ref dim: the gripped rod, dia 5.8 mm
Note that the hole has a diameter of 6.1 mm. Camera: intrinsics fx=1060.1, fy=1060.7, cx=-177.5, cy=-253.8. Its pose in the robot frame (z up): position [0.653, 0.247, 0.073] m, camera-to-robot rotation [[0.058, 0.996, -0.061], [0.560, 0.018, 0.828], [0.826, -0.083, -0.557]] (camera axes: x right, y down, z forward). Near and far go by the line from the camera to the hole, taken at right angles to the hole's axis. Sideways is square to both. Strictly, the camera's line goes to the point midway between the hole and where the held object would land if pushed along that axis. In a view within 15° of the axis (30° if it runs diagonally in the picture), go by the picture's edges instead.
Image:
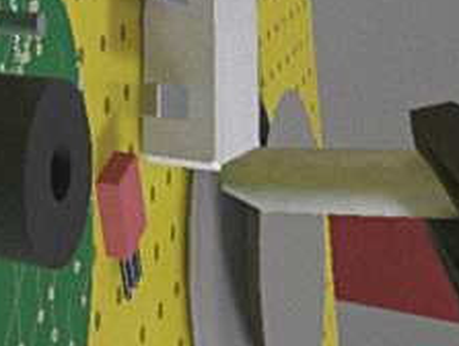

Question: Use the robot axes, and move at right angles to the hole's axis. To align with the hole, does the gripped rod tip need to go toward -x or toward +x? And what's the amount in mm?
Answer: 2 mm +x
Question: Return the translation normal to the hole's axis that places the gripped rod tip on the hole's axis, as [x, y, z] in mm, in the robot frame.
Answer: [2.2, 0.9, 0.0]
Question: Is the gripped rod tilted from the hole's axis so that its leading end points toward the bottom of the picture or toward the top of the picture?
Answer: down
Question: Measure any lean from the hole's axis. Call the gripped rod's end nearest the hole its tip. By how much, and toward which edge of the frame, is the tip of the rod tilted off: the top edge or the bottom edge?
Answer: 6° toward the bottom edge
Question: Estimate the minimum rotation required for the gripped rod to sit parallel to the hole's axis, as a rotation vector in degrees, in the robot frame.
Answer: [8, 4, 0]
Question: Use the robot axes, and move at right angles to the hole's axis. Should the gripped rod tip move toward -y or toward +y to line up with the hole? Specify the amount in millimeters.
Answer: 1 mm +y
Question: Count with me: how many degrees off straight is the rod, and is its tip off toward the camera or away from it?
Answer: 6 degrees, toward the camera.
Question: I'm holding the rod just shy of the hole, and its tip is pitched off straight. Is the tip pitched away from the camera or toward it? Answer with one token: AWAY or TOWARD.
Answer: TOWARD
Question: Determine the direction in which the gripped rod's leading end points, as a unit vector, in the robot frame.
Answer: [0.07, -0.13, -0.99]
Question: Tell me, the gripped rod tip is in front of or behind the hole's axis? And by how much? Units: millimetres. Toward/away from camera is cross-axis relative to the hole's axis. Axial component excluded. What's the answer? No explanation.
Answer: 2 mm in front
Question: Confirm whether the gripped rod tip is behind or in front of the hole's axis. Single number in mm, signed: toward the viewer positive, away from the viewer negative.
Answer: 2
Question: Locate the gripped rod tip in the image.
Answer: (222, 177)
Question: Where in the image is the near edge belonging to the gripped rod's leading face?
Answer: (220, 176)
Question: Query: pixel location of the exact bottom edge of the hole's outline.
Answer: (59, 202)
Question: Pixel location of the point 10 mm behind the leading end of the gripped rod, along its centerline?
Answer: (332, 180)
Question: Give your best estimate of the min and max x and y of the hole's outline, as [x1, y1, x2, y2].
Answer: [50, 142, 71, 202]
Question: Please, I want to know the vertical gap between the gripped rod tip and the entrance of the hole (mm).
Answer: 17
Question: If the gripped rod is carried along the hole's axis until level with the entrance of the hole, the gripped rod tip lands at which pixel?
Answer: (56, 154)
